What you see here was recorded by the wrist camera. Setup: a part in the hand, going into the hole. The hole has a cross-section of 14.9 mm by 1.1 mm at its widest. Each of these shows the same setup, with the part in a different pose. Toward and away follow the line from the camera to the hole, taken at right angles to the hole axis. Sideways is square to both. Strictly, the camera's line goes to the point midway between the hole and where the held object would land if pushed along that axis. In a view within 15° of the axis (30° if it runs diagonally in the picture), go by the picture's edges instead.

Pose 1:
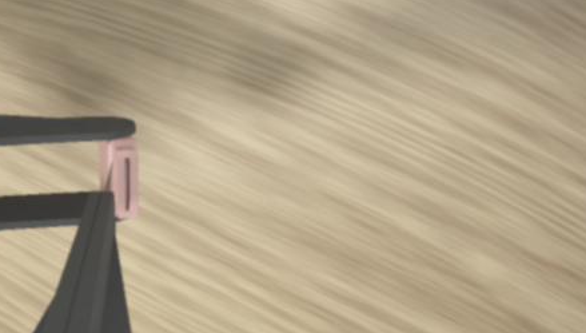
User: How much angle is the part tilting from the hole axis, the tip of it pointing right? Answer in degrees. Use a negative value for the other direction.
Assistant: 12

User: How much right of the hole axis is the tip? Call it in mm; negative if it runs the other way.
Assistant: -3.7

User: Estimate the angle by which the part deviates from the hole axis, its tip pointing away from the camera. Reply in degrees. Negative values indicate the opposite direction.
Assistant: 7
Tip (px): [112, 187]

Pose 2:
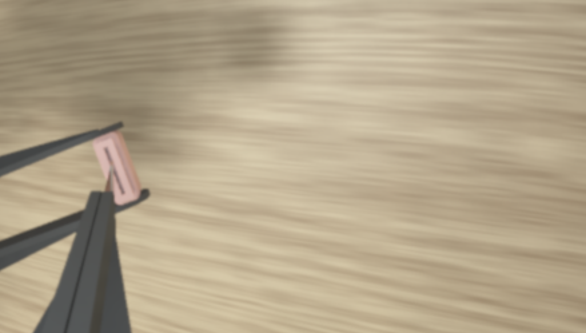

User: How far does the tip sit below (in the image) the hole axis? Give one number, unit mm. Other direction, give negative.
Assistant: 2.2

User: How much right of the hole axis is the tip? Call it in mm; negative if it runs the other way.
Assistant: 0.9
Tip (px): [112, 187]

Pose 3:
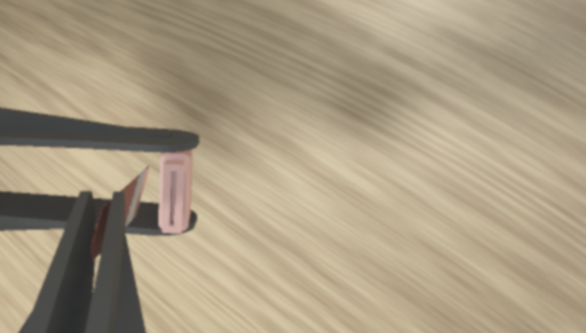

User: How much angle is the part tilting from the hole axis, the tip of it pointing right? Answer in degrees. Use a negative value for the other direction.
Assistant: 8

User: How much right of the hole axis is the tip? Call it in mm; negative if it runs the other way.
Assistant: -8.5
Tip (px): [142, 190]

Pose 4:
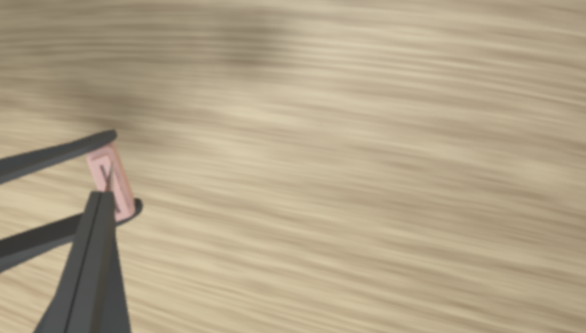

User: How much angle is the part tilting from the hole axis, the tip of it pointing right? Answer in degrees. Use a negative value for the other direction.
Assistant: 3

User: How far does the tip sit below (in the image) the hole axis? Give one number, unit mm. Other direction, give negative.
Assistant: -3.4

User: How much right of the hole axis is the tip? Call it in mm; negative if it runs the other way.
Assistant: 0.8

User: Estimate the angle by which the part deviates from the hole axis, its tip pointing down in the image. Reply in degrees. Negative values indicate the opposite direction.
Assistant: -4
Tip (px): [112, 187]

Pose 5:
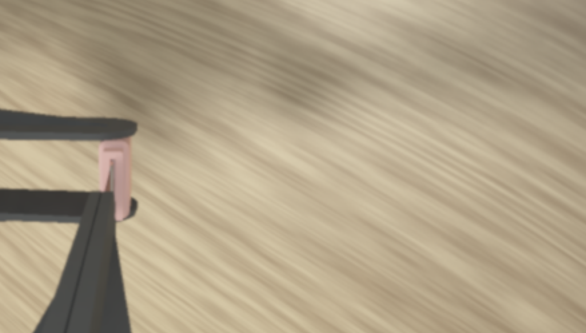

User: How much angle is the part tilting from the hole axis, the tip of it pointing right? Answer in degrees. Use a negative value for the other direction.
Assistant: 0

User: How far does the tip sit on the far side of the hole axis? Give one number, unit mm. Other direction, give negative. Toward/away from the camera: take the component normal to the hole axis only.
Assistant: 0.0

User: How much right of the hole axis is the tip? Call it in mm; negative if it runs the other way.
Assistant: 0.0

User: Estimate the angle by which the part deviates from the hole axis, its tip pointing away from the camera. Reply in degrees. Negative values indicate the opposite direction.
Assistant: 0
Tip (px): [112, 187]

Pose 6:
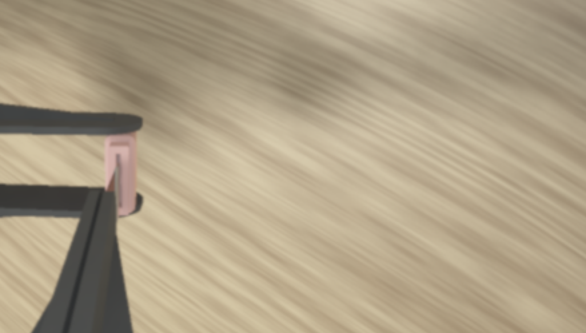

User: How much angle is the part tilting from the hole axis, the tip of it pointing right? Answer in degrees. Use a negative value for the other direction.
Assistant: 3

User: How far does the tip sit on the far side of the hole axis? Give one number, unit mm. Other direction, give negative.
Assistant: 2.0

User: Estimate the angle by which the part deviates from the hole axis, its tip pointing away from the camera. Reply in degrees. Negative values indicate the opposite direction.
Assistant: 1
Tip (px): [118, 188]
